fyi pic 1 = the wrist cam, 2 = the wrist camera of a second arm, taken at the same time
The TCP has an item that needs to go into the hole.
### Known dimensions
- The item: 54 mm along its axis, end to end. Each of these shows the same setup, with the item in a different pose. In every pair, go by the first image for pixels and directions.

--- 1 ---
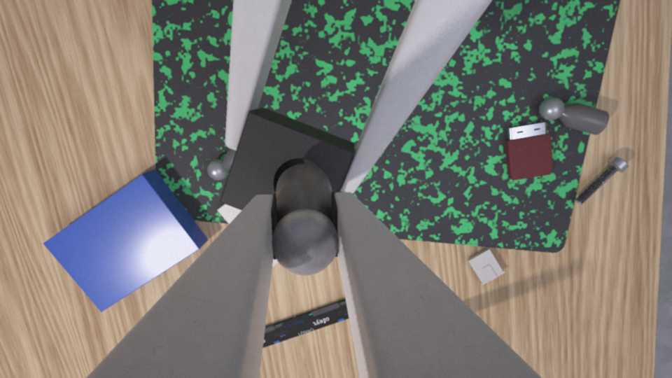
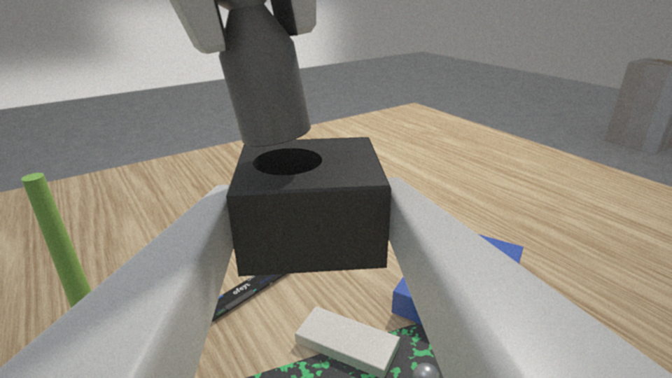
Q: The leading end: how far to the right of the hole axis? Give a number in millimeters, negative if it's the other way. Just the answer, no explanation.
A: 2.8
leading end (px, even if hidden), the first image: (303,189)
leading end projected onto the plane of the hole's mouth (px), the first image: (306,184)
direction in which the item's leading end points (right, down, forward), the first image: [-0.08, -0.34, 0.94]

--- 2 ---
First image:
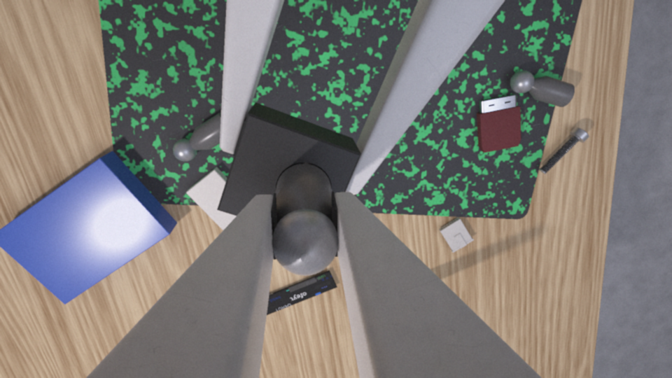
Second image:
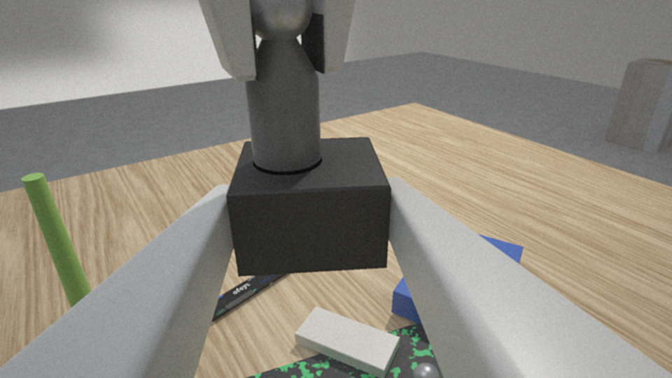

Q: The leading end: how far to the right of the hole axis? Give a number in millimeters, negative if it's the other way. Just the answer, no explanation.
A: 0.0
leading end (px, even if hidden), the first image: (303,189)
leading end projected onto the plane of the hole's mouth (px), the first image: (303,189)
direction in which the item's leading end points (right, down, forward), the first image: [-0.08, -0.34, 0.94]

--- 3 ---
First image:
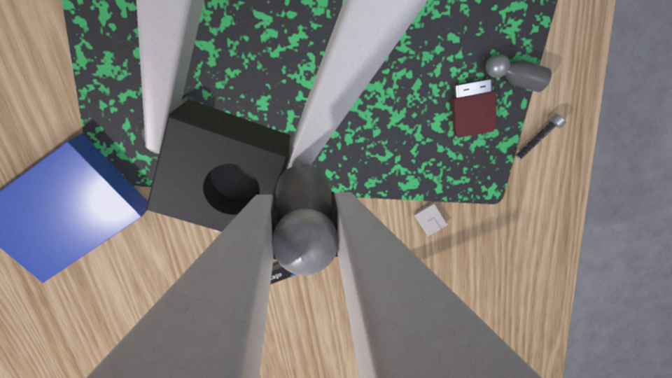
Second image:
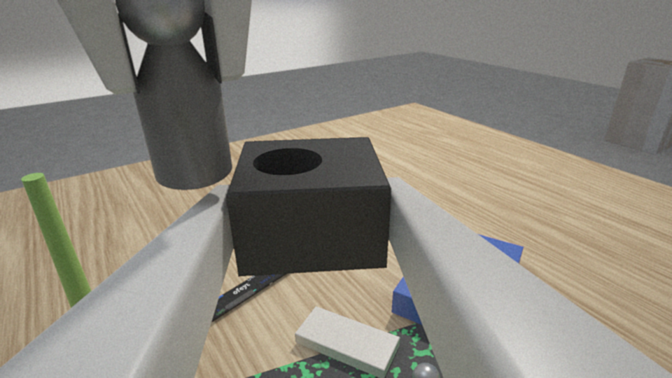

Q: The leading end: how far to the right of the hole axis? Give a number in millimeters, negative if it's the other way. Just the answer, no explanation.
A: 27.5
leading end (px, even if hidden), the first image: (303,189)
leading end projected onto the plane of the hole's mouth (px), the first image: (303,187)
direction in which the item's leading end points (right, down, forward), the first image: [-0.08, -0.34, 0.94]

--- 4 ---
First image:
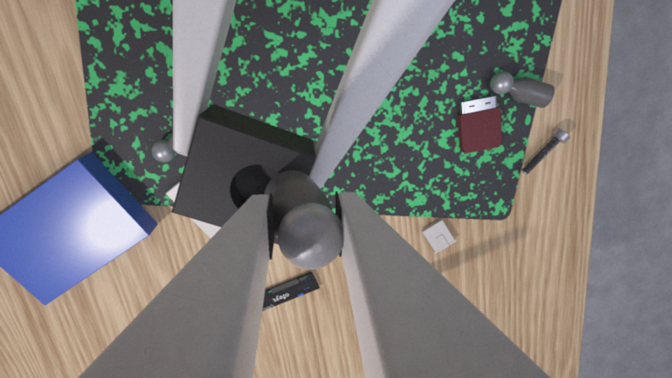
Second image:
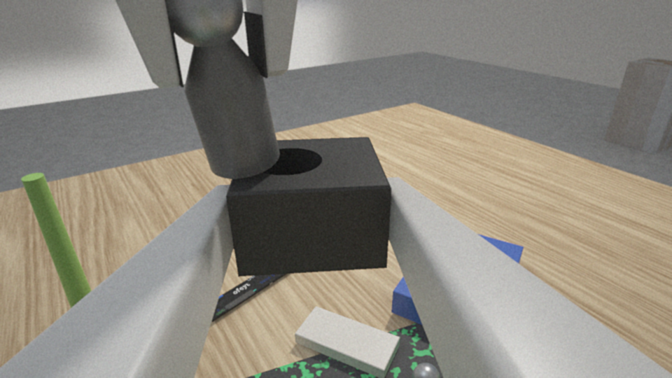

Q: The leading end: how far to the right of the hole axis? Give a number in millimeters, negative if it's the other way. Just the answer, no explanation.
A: 13.1
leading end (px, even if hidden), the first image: (291,196)
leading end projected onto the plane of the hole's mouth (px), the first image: (291,195)
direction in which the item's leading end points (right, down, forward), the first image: [-0.23, -0.24, 0.94]
